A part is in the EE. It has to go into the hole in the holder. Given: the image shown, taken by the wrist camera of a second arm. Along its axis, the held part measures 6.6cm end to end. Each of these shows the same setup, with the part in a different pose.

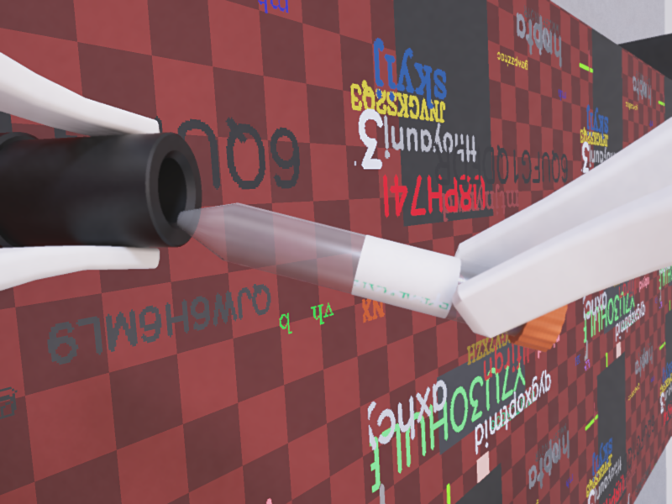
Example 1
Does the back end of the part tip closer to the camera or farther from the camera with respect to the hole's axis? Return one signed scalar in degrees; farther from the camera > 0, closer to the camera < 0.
7
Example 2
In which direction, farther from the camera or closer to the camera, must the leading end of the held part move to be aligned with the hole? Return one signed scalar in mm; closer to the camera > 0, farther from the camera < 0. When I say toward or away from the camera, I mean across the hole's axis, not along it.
-1
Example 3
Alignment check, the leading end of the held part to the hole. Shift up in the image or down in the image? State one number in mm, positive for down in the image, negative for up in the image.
-5

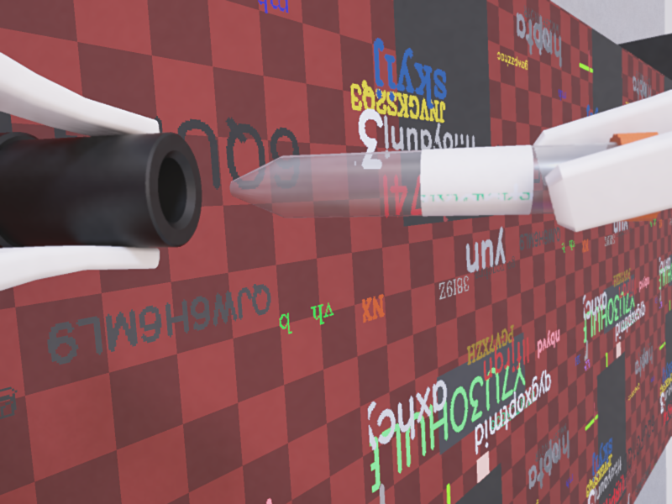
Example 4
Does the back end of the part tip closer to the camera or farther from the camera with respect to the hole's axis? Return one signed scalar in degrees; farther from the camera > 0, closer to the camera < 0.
0
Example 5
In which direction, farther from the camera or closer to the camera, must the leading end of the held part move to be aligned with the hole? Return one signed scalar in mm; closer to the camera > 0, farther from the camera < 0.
0
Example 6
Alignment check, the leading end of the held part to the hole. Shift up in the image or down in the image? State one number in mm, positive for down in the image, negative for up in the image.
0

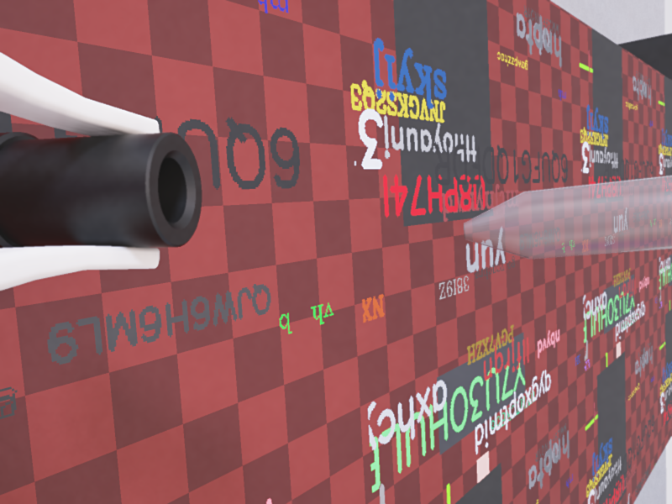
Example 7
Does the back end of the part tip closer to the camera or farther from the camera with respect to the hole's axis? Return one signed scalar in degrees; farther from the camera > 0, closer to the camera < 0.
-4
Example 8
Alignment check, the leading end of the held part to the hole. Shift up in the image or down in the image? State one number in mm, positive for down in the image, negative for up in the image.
-8

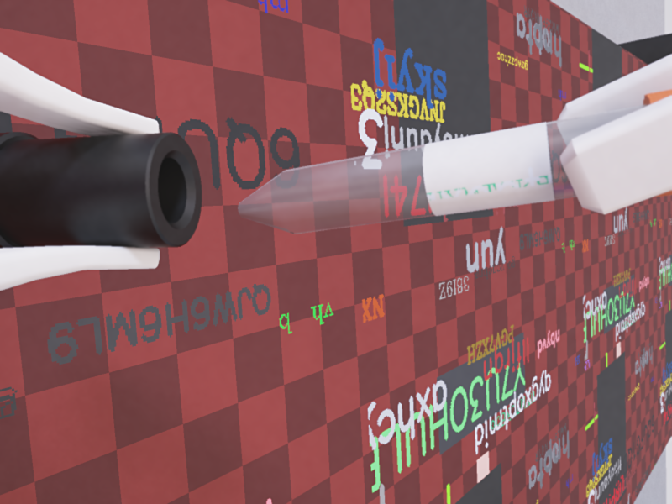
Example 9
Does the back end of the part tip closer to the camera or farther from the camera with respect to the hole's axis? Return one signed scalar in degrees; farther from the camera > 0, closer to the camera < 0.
-9
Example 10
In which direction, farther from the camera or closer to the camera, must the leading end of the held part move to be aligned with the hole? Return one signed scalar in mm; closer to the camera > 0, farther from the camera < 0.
-3
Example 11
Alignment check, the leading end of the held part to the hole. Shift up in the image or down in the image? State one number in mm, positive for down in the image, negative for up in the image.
-4

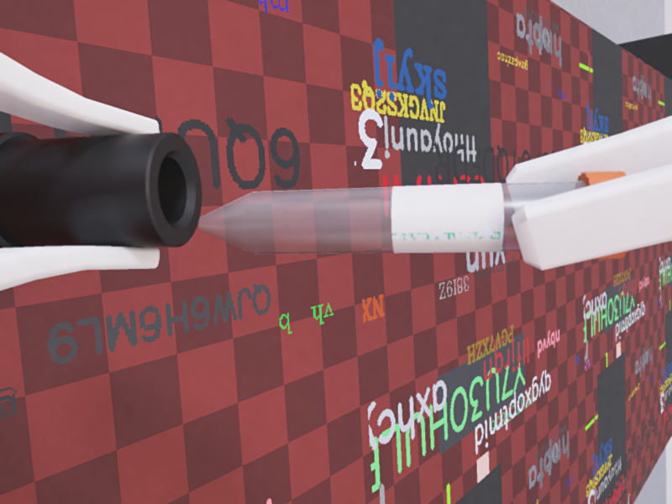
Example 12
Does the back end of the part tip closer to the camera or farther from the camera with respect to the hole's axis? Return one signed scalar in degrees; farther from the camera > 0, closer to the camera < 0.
2
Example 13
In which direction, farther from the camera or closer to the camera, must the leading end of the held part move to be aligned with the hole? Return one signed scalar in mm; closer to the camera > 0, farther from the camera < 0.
-4
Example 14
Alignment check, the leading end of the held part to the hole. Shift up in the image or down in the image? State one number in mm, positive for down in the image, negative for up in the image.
-6

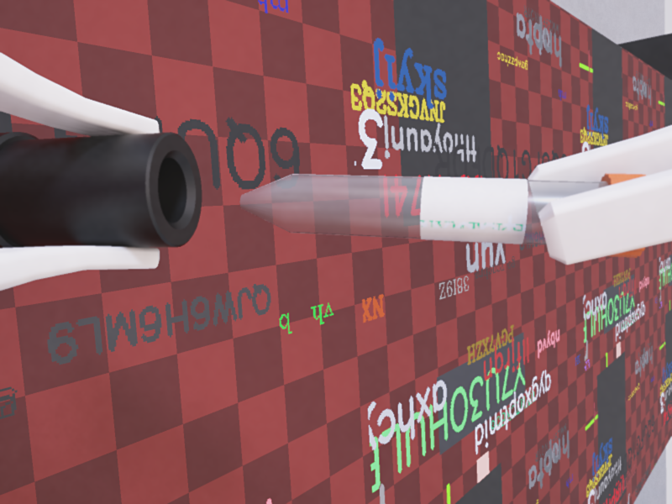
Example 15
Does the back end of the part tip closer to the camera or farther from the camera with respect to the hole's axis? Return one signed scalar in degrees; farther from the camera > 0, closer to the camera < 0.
0
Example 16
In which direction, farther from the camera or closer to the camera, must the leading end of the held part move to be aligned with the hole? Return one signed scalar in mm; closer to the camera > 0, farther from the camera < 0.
5
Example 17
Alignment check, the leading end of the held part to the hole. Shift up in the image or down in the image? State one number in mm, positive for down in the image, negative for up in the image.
-2

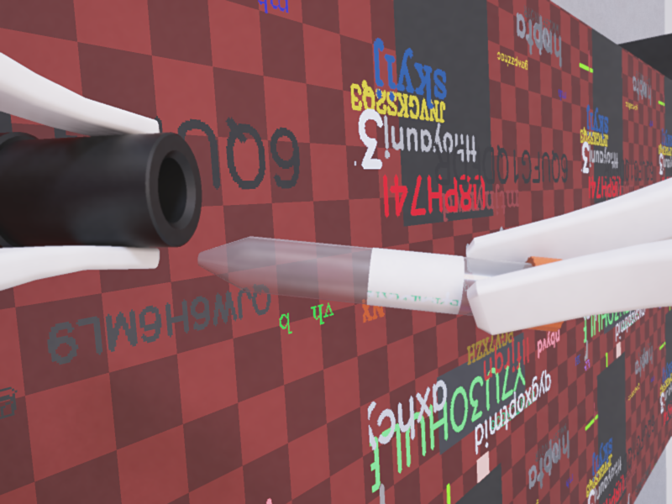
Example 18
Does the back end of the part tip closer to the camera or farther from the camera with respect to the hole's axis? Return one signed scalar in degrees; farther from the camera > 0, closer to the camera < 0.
6
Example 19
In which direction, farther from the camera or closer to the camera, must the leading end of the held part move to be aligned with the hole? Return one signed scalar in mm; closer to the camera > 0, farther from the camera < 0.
7
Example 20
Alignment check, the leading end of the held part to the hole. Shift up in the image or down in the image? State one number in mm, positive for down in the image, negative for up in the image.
-13

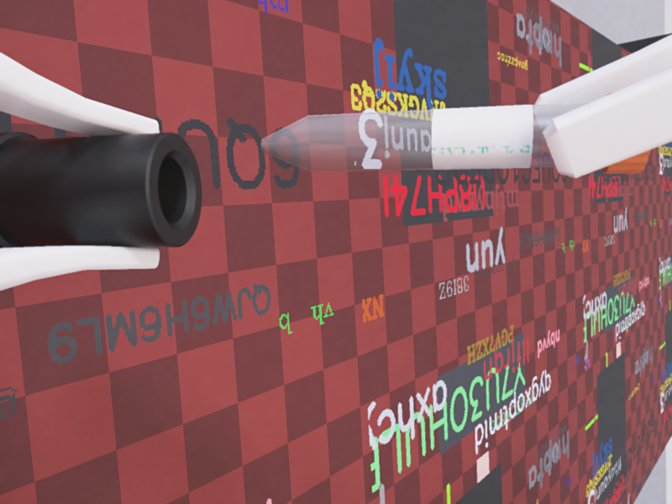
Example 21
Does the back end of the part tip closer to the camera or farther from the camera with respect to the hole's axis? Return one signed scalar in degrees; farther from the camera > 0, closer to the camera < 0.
-2
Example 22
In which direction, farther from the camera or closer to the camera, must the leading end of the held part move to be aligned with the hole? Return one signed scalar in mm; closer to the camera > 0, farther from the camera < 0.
13
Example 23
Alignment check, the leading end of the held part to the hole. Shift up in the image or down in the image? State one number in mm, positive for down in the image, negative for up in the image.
8
